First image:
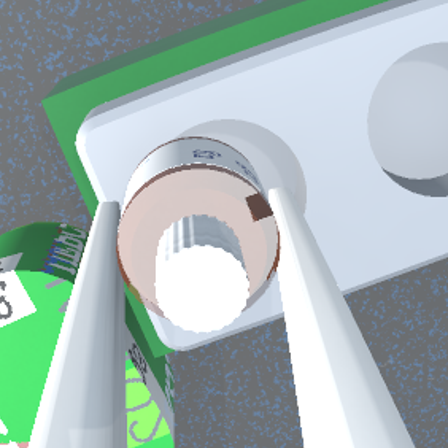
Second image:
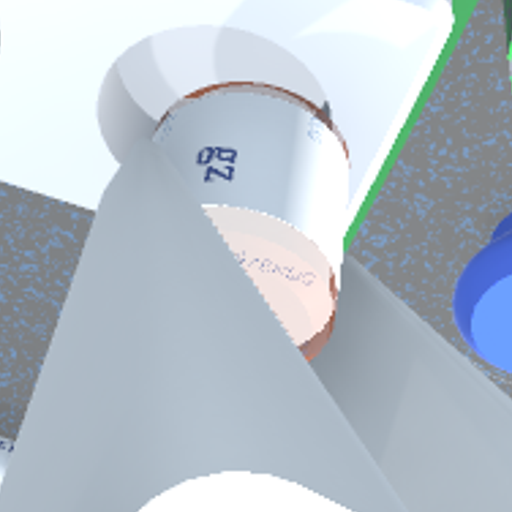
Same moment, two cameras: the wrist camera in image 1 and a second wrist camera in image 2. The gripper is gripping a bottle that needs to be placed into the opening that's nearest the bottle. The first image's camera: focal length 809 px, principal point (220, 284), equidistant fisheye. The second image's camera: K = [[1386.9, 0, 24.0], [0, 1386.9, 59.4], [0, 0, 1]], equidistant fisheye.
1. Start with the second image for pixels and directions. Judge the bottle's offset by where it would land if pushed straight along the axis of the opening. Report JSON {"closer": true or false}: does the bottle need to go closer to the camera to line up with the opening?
{"closer": true}
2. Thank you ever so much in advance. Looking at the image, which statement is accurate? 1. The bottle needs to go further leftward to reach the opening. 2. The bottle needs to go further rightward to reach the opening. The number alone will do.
1
